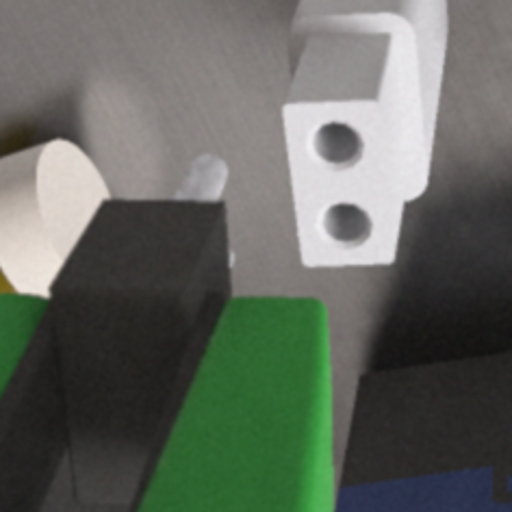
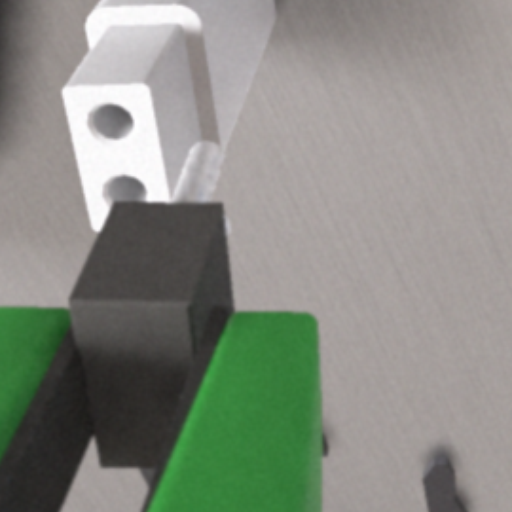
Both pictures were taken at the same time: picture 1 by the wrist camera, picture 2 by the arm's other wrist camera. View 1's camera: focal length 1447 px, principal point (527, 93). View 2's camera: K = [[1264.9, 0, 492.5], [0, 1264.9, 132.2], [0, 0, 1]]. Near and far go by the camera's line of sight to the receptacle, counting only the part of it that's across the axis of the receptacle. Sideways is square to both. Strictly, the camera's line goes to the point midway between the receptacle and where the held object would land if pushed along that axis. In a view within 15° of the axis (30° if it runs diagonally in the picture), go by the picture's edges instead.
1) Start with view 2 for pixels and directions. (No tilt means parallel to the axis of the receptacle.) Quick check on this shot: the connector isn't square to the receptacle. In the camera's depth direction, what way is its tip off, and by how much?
Toward the camera, 3°
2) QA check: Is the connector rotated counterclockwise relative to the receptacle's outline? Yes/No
No
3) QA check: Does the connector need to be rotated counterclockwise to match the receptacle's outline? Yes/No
Yes
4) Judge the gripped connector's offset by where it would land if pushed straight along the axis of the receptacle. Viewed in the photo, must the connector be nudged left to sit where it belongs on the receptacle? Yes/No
Yes
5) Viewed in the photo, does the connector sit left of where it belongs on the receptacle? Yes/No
No
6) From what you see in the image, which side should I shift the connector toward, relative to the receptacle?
The left
